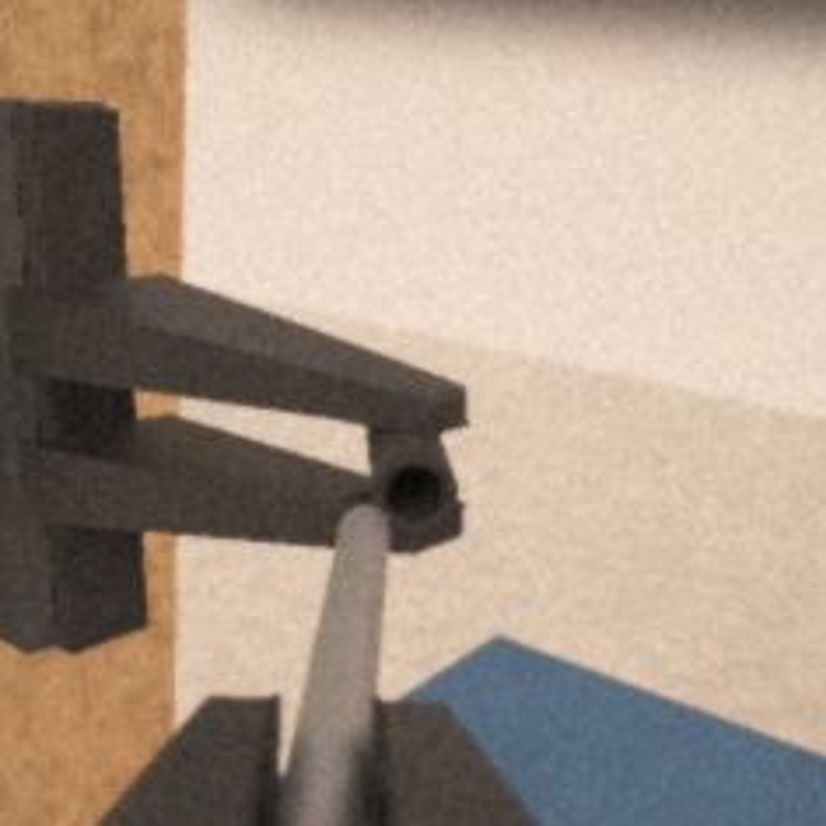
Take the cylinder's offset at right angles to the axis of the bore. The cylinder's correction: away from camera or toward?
Toward the camera.

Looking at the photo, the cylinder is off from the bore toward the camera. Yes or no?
No

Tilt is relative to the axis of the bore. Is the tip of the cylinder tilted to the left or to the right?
The tip is tilted to the right.

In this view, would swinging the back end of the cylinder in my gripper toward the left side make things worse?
Yes

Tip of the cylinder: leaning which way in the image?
Right

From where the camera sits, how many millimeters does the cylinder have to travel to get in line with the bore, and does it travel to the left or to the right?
7 mm, to the right
